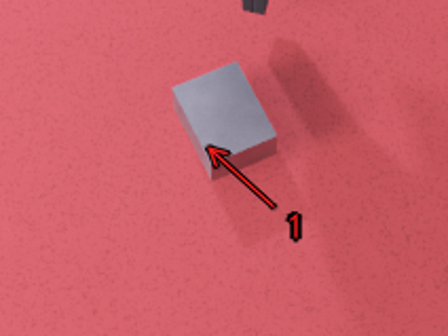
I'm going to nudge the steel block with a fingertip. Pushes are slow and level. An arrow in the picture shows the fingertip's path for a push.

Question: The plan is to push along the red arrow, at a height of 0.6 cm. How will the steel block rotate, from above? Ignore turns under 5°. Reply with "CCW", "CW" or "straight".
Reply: CW
